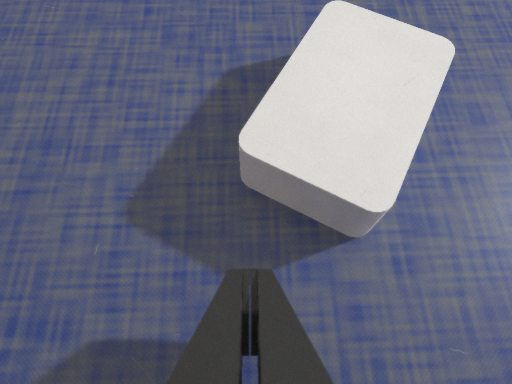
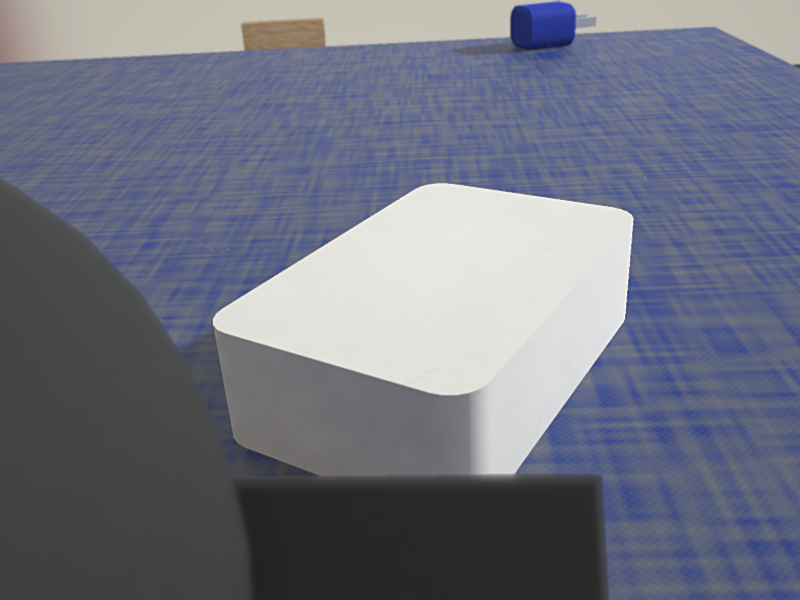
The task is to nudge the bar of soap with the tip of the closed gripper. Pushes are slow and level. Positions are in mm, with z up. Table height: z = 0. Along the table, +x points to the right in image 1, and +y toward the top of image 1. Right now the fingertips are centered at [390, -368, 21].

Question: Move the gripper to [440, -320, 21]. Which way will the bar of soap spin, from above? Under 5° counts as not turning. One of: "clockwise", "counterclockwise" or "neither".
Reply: counterclockwise

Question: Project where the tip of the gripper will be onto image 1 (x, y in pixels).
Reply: [381, 159]

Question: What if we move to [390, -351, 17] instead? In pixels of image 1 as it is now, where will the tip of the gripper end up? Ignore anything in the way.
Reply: [250, 241]

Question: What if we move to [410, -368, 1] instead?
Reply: [303, 297]
